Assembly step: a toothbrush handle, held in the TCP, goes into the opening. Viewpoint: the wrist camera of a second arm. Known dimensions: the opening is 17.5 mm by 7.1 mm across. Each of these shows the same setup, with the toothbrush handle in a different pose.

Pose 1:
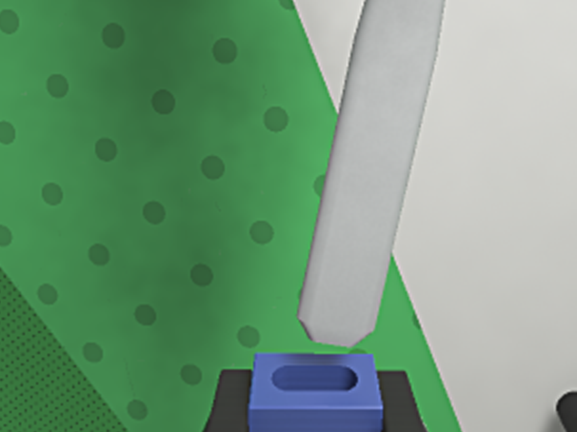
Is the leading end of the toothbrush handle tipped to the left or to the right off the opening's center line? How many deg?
left, 10°
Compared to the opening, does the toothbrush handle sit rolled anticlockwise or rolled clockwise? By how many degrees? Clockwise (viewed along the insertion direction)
anticlockwise, 3°
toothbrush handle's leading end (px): [331, 340]

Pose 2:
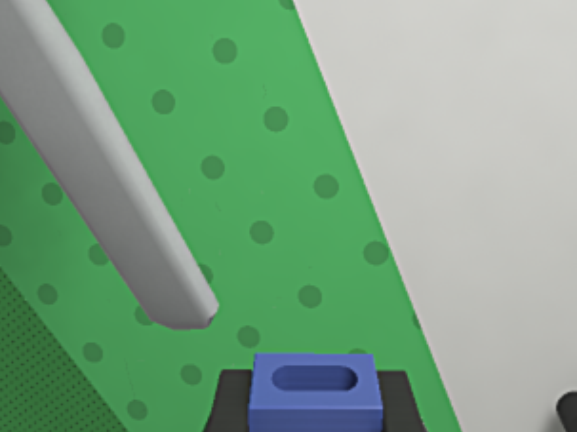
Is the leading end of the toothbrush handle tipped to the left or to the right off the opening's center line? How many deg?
right, 18°
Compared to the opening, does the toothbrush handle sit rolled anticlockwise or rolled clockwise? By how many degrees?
clockwise, 14°
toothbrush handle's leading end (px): [191, 323]

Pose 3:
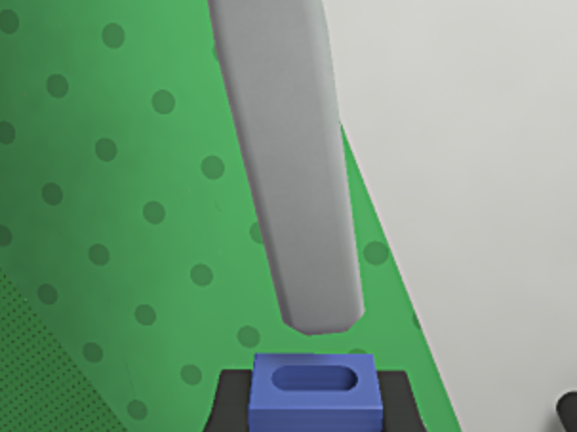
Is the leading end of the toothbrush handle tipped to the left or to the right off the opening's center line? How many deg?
right, 9°
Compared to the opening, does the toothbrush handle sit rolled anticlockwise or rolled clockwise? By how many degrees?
clockwise, 1°
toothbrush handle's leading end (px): [325, 327]

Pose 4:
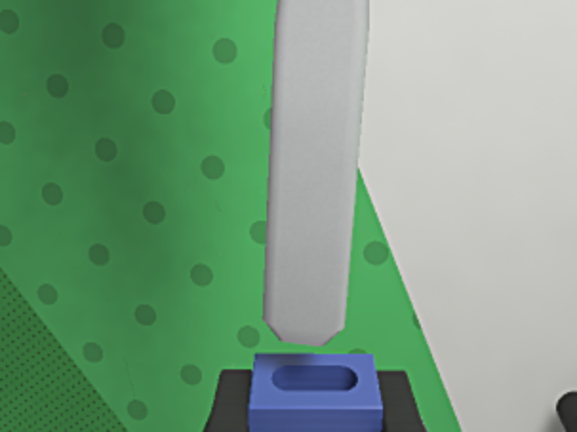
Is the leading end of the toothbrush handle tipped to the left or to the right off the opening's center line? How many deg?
left, 3°
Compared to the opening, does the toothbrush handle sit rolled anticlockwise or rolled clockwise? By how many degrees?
clockwise, 8°
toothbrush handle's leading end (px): [302, 339]

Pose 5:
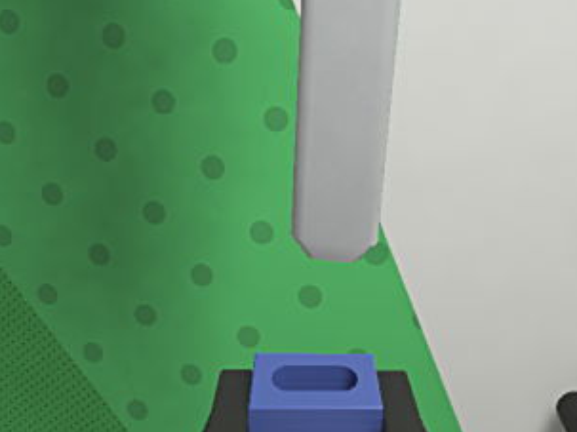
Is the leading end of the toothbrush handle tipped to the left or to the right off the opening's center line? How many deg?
left, 2°
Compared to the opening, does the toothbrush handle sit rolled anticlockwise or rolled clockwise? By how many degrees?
clockwise, 9°
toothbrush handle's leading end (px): [332, 256]

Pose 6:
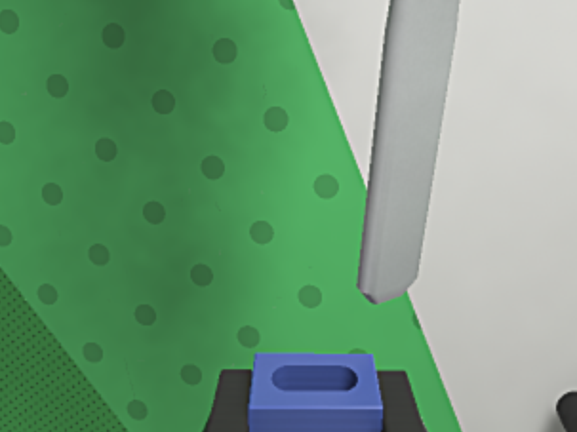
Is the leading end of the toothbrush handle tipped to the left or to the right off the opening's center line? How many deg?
left, 3°
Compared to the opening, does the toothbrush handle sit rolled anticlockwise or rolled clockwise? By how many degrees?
anticlockwise, 32°
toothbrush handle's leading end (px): [385, 295]
